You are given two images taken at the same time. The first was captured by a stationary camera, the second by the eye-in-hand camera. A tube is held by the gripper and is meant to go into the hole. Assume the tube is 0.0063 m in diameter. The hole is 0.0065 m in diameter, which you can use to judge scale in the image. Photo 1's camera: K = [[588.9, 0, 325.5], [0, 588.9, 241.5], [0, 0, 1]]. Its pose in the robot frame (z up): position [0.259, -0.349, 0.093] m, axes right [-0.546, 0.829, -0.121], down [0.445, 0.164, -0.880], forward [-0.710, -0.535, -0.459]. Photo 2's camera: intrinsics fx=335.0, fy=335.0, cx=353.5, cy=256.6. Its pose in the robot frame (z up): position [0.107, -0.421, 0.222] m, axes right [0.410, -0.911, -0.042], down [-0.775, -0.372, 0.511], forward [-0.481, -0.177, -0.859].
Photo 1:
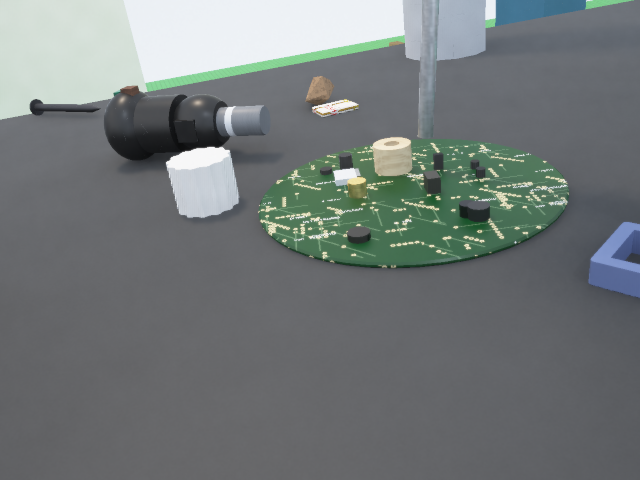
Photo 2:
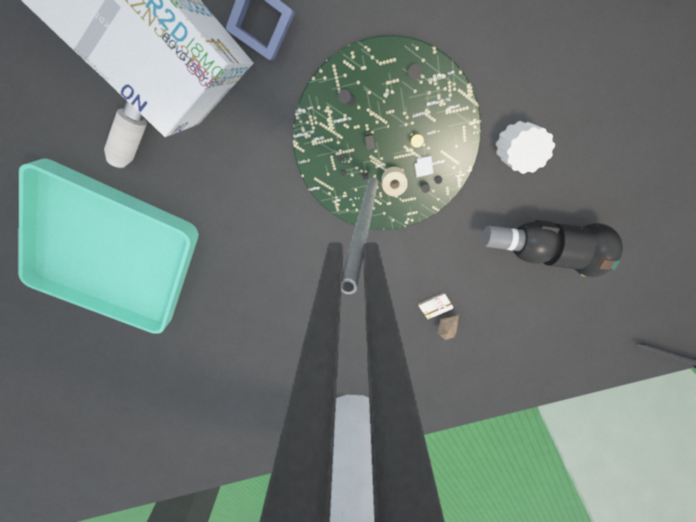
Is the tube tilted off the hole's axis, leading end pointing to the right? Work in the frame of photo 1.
no
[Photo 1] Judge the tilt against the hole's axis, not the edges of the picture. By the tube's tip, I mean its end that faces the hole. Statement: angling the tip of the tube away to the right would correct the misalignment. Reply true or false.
true
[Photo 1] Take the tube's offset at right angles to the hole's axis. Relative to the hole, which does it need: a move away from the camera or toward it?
away
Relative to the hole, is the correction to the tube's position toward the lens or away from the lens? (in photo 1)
Away from the lens
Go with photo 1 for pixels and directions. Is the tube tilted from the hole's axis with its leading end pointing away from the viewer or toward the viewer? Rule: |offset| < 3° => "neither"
neither
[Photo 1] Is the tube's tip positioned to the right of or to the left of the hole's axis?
right
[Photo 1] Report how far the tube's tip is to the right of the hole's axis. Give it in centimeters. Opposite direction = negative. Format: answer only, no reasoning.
1.39
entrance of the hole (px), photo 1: (391, 143)
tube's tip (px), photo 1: (425, 136)
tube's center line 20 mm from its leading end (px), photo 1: (427, 86)
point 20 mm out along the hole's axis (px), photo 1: (388, 95)
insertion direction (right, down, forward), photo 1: [0.12, 0.88, 0.46]
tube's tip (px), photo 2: (372, 182)
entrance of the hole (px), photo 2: (394, 184)
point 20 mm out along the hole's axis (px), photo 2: (396, 195)
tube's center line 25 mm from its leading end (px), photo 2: (369, 195)
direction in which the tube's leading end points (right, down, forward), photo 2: [0.12, -0.50, 0.86]
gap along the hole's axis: 0.30 cm
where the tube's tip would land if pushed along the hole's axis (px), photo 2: (372, 180)
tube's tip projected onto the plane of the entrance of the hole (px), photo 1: (425, 143)
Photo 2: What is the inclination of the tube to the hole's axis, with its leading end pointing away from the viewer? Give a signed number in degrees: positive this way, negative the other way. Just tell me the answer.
1
